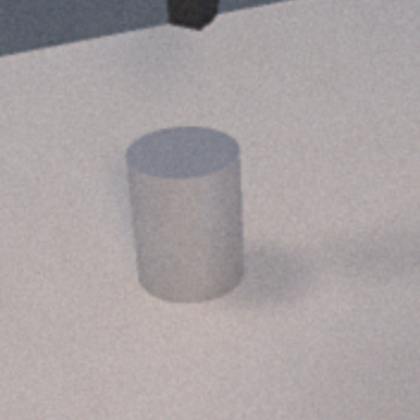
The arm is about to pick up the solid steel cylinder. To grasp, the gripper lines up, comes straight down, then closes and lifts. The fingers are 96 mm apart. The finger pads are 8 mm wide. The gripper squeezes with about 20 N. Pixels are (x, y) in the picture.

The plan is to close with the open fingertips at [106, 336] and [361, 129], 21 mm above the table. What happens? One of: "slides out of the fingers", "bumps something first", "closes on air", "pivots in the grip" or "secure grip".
closes on air
